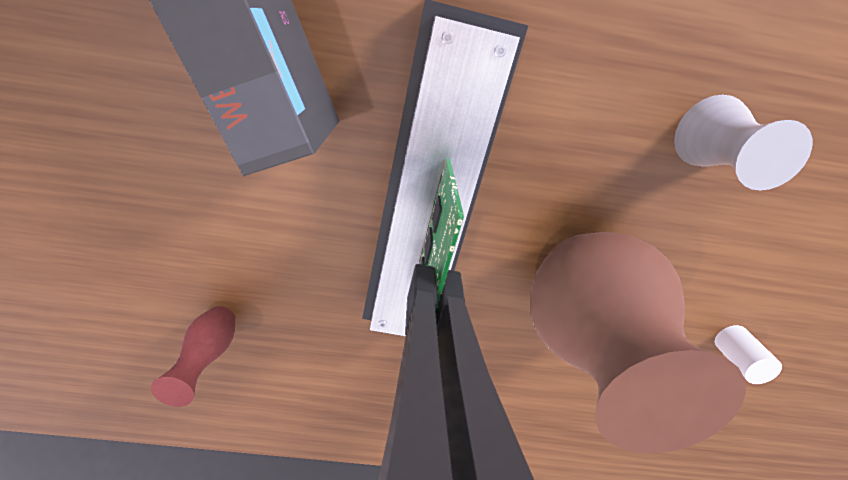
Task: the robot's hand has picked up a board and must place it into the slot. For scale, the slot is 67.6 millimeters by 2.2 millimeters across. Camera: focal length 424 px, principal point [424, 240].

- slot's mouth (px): [425, 246]
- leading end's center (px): [429, 232]
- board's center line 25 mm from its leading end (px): [431, 262]
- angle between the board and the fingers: 1°
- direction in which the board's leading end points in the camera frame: [-0.02, -0.47, 0.88]
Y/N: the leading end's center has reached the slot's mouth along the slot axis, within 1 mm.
yes
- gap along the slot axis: 0.2 mm
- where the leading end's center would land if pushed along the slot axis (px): [429, 232]
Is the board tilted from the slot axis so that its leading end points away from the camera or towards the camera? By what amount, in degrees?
0°
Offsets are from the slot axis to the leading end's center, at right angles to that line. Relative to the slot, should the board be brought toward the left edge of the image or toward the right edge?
It should be brought toward the left edge.
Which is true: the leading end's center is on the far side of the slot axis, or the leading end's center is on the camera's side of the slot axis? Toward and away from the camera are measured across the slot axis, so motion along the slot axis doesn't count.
camera's side
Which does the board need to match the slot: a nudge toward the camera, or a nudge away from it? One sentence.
It needs a nudge away from the camera.
